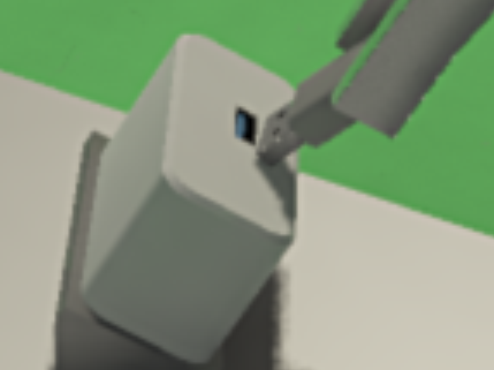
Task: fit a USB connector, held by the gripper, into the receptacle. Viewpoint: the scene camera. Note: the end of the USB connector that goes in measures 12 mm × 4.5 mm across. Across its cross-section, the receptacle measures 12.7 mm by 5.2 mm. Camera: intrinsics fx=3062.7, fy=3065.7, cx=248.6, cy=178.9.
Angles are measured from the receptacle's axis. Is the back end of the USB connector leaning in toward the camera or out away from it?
toward
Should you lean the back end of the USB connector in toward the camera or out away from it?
away
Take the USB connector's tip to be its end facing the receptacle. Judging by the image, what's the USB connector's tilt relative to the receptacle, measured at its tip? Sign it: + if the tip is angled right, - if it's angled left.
-17°
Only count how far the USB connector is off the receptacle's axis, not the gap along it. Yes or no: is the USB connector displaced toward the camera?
Yes
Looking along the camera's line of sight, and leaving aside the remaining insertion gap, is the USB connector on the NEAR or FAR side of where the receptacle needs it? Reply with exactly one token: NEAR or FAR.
NEAR
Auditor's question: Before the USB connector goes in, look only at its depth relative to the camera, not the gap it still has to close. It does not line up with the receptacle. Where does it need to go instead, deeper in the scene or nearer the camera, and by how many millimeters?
Deeper in the scene, 5 mm
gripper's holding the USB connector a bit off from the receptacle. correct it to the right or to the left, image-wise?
to the left
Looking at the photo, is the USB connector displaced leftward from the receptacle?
No
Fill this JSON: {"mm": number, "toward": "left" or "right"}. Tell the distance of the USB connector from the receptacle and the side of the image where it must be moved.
{"mm": 6, "toward": "left"}
